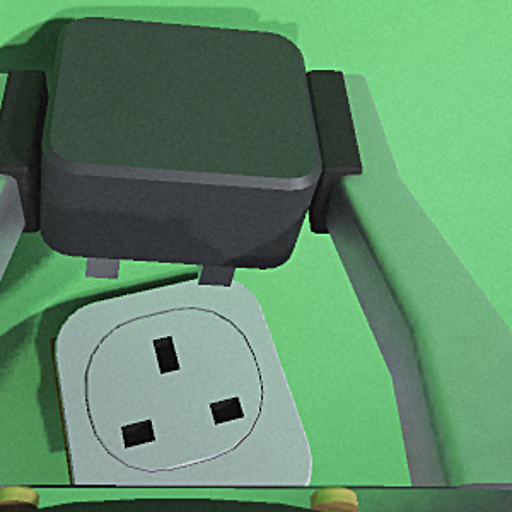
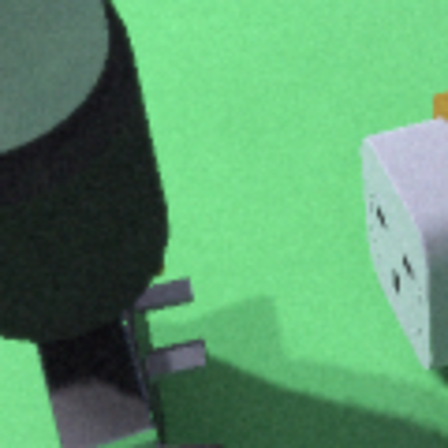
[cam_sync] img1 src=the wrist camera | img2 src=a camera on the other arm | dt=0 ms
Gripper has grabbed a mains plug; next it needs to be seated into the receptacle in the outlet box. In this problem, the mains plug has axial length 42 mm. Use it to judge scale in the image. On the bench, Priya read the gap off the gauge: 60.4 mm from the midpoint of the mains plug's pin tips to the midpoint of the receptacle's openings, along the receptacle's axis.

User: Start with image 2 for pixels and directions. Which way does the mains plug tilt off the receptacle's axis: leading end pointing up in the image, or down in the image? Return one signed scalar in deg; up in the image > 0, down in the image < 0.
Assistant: -5

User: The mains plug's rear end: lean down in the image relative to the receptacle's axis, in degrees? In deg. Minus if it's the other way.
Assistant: -5

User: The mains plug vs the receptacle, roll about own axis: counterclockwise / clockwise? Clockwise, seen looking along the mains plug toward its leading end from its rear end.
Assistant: clockwise

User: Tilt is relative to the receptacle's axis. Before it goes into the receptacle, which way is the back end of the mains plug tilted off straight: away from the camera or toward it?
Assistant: The back end is tilted 5° away from the camera.

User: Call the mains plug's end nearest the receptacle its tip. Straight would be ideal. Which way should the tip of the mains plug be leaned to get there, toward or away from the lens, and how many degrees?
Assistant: Away from the lens, 5°

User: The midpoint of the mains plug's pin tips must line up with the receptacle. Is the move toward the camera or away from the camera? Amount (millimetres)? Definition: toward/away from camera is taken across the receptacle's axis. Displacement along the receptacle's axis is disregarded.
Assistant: toward, 1.6 mm
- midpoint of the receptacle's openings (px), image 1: x=173, y=383
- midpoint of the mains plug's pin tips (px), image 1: x=158, y=232
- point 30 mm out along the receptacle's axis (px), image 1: x=173, y=322
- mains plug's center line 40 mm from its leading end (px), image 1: x=182, y=97
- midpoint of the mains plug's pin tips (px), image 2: x=203, y=338
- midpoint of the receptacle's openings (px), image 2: x=395, y=264
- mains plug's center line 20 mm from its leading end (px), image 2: x=136, y=352
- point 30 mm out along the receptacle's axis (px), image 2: x=298, y=293
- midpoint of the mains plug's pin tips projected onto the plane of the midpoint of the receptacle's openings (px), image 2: x=398, y=277
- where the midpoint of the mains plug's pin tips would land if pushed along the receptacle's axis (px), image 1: x=161, y=369

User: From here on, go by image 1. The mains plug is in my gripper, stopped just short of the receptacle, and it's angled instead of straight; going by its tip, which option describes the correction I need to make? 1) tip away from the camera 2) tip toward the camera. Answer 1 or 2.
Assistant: 1

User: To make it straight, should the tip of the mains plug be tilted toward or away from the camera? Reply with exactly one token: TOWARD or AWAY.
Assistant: AWAY

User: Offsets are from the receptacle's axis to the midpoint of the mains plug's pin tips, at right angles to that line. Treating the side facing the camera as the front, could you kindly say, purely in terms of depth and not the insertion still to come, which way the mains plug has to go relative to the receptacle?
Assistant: Toward the front
